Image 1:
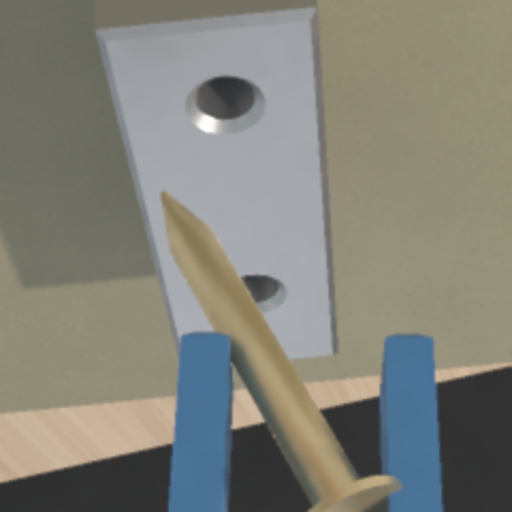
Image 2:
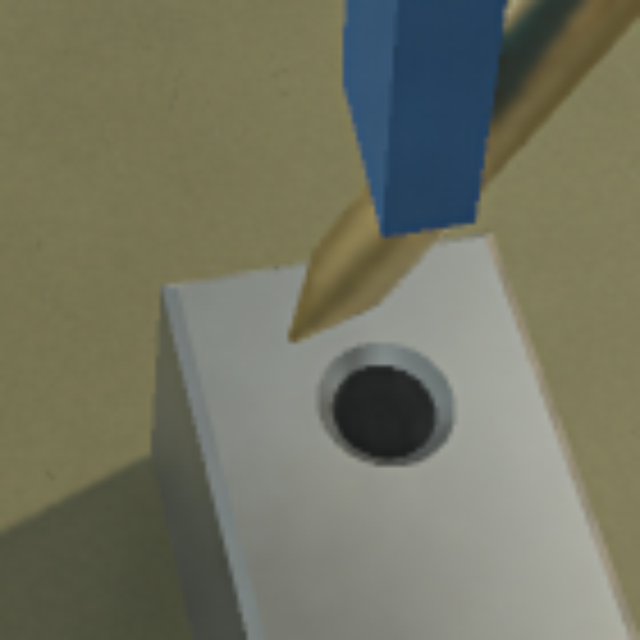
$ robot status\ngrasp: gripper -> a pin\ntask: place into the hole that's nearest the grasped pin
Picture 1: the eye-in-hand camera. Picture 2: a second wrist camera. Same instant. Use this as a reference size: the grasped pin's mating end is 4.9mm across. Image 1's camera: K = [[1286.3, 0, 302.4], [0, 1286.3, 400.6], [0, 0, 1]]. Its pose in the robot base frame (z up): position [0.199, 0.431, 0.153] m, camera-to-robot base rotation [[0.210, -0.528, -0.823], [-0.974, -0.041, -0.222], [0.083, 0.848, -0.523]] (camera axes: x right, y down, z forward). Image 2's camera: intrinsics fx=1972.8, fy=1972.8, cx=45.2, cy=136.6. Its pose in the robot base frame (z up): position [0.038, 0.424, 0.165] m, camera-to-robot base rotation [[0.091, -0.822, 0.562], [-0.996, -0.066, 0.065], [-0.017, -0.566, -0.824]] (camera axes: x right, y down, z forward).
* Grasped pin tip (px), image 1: [163, 193]
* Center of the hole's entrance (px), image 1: [225, 105]
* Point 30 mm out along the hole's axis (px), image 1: [241, 328]
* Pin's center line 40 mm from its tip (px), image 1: [335, 491]
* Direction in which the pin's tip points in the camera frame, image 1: [-0.44, -0.75, 0.49]
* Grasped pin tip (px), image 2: [293, 338]
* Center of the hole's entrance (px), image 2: [386, 403]
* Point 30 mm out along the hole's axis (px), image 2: [459, 139]
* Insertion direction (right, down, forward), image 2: [0.02, 0.57, 0.82]
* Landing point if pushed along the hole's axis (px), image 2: [277, 425]
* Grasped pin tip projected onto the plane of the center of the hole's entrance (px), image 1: [160, 113]

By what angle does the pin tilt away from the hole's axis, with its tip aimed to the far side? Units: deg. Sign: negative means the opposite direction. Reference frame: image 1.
2

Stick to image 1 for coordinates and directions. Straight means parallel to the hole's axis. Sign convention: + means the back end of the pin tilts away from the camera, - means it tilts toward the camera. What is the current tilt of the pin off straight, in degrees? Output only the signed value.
-2

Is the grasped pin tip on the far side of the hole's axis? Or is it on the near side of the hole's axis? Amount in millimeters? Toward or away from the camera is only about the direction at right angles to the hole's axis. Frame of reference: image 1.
Far side, 0.9 mm

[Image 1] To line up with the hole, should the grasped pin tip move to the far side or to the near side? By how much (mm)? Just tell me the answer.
Near side, 0.9 mm

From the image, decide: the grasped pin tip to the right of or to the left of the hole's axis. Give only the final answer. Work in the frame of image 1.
Left

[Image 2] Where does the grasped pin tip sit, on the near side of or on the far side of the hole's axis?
Near side

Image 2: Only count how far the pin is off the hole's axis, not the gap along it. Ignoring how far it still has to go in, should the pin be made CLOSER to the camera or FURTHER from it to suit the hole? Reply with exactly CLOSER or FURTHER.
FURTHER
